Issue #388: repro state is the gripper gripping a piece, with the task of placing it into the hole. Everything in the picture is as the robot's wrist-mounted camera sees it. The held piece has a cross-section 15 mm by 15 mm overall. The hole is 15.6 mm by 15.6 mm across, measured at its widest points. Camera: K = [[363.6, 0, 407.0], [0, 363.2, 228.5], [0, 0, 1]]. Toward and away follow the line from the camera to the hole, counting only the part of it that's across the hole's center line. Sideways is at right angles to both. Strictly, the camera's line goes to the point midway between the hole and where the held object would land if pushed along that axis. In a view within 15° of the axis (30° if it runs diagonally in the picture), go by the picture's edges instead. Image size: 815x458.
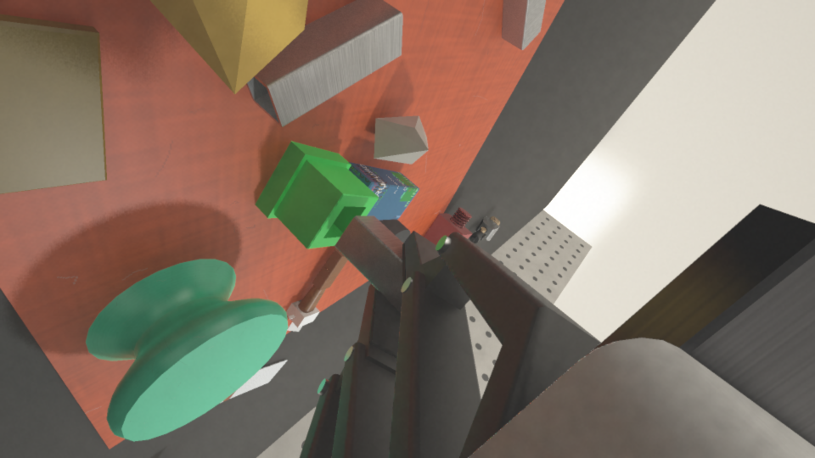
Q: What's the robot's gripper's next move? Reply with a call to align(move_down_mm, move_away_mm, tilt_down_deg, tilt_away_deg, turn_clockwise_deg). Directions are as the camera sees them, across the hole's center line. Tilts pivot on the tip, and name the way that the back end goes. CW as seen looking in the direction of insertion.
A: align(0.2, -0.1, 0, 0, 0)

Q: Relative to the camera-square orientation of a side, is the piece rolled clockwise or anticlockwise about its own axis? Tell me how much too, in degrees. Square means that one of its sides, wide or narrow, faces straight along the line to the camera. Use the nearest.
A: Anticlockwise, 24°

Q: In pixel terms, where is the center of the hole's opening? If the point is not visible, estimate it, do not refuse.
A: (345, 222)

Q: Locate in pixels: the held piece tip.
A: (355, 230)

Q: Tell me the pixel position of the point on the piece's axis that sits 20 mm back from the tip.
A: (390, 265)

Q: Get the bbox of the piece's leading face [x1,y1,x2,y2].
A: [333, 215, 375, 246]

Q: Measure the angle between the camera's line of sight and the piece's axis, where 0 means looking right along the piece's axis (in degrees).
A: 66°

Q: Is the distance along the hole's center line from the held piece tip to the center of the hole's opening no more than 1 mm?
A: No

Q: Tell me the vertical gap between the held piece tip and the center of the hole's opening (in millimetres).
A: 6 mm

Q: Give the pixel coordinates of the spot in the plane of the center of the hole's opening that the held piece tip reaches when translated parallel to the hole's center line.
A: (345, 221)
